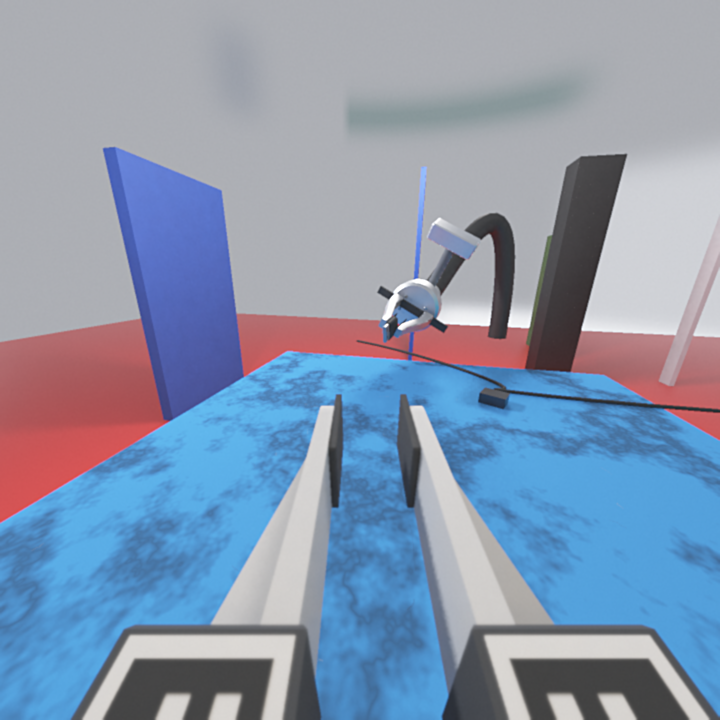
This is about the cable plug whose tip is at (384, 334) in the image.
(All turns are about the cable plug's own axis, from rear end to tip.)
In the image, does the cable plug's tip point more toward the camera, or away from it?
Toward
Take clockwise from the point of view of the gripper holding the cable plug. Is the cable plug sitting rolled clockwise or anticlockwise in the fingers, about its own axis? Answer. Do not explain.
Clockwise
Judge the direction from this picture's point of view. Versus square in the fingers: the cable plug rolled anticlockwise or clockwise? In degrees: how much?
Anticlockwise, 28°
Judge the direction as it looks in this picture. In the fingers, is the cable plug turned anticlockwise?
Yes
